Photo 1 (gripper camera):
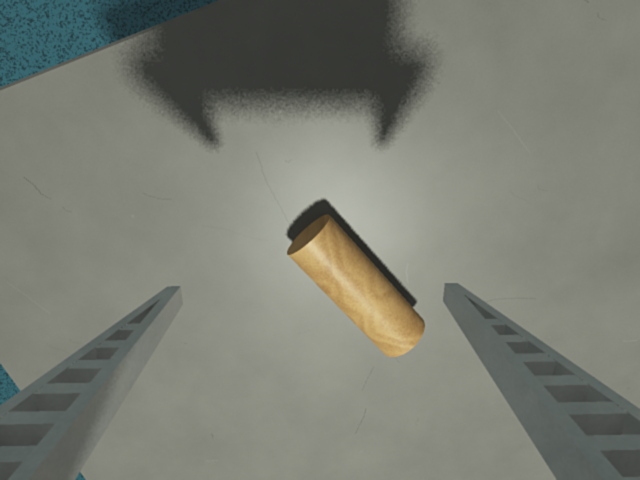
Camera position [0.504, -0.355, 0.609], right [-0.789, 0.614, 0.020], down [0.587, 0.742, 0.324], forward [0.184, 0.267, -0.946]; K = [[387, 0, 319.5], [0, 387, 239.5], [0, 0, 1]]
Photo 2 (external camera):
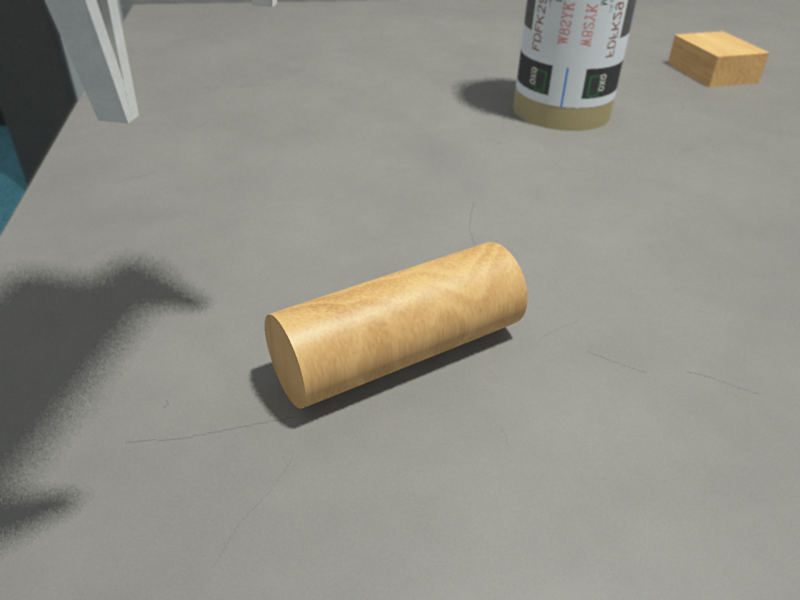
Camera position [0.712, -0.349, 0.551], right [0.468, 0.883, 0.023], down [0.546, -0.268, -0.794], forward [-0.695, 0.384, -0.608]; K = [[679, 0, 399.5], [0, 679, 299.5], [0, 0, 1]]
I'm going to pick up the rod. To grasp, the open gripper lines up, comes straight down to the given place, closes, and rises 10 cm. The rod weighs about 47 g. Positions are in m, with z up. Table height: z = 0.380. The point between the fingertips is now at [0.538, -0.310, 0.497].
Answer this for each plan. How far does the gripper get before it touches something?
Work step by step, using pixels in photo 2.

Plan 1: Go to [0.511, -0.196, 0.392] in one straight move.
Path of the gripper's tip: [206, 49] to [485, 242]
Height above the table: 0.117 m to 0.012 m
After 0.127 m, a finger hits the rod at [430, 277].
Answer: About 0.127 m
